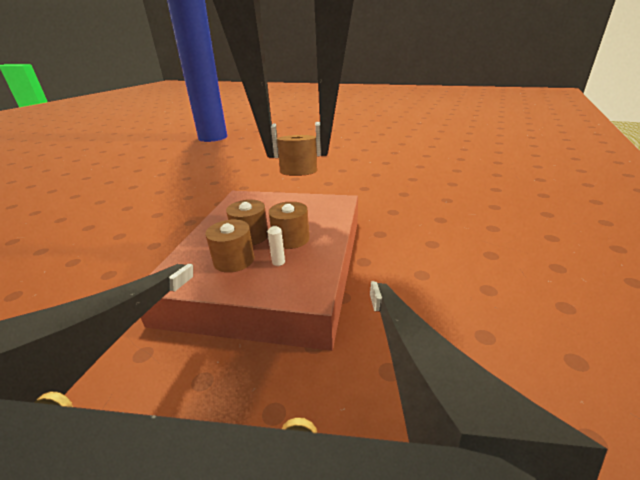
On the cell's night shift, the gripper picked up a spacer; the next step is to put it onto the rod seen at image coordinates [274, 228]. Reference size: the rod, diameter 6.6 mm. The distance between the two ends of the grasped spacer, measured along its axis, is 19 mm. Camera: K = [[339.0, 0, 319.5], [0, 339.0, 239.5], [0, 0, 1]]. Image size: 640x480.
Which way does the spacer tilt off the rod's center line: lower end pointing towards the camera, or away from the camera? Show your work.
If it were straight, the spacer would be seen about 70° from end-on
It's seen about 77° from end-on
Its back end leans 77 - 70 = 7° away from the camera, so its lower end points towards the camera
=> Towards
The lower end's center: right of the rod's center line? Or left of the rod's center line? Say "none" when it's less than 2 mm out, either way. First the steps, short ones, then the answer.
Lower end at (298, 171), rod at (274, 228)
Gap along the axis ≈ 11.9 mm
Pushed straight on, it lands at (300, 190)
Its miss has a component of 29.4 px right
Scale that way ≈ 1.86 px/mm
Offset = 29.4 / 1.86 = 15.8 mm
=> Right
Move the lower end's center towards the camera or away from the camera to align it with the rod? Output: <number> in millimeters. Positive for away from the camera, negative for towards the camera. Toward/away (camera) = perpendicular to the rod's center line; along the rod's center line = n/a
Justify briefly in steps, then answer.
Lower end at (298, 171), rod at (274, 228)
Gap along the axis ≈ 11.9 mm
Pushed straight on, it lands at (300, 190)
Its miss has a component of 34.6 px away from the camera
Scale that way ≈ 0.82 px/mm
Offset = 34.6 / 0.82 = 42.2 mm
=> -42.2
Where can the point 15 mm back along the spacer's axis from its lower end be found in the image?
(297, 144)
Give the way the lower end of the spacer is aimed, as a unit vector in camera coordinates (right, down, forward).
[0.03, 0.91, 0.41]
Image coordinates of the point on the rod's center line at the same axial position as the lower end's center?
(271, 206)
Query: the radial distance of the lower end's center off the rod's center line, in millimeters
44.8 mm
